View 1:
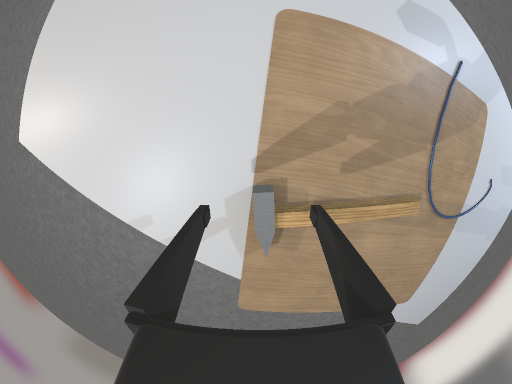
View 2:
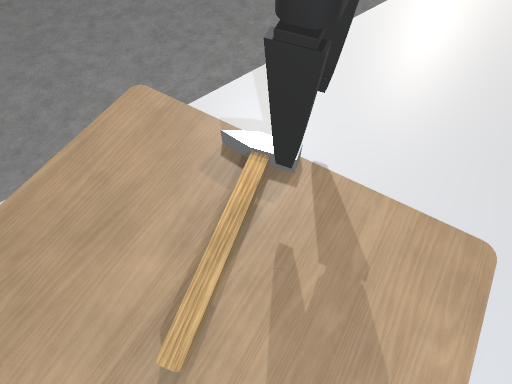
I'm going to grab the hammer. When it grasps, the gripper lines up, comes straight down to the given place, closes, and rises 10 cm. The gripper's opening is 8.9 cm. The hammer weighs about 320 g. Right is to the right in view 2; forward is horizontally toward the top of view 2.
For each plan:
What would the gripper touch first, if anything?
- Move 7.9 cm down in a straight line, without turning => The table
